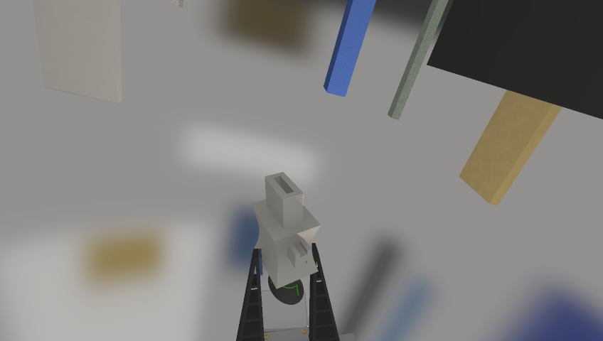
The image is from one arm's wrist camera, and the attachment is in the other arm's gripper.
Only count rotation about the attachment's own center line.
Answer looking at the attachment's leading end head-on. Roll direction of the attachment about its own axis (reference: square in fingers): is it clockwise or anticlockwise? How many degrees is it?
anticlockwise, 19°
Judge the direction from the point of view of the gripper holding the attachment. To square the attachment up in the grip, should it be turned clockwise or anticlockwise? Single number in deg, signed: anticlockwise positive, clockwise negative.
19
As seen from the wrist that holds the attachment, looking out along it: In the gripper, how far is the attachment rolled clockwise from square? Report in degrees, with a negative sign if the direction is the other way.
19
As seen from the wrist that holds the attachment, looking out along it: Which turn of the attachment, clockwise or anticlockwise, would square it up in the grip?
anticlockwise
